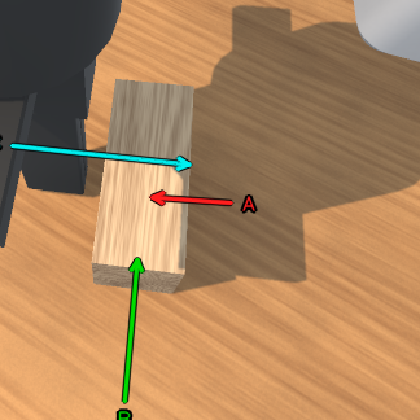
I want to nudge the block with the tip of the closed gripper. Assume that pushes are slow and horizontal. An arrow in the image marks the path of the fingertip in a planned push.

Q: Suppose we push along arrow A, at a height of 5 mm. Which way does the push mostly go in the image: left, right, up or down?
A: left

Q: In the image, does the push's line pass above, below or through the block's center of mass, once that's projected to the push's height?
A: Through it

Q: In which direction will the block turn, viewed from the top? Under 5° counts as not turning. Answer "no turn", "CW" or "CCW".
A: no turn
